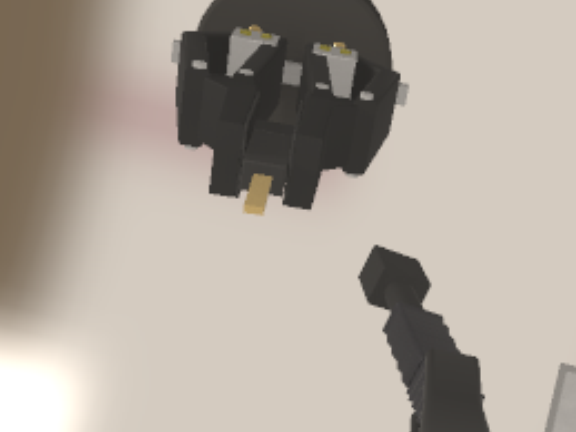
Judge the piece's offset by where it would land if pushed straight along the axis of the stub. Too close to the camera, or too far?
Too far.
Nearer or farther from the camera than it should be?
farther
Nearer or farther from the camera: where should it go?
nearer
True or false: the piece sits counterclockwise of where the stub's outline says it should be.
False.
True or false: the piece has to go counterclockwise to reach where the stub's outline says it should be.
True.
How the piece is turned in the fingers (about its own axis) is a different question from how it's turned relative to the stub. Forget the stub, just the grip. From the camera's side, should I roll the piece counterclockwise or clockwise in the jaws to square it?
counterclockwise
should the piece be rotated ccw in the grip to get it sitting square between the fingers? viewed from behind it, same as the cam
yes
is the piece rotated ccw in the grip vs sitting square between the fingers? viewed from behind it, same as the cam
no
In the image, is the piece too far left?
No
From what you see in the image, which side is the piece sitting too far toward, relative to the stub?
The right
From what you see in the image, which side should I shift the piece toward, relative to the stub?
The left
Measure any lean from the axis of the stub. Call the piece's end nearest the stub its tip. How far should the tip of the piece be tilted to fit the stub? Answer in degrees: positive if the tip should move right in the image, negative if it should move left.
+10°
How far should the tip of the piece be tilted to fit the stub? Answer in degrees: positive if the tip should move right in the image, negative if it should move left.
+10°
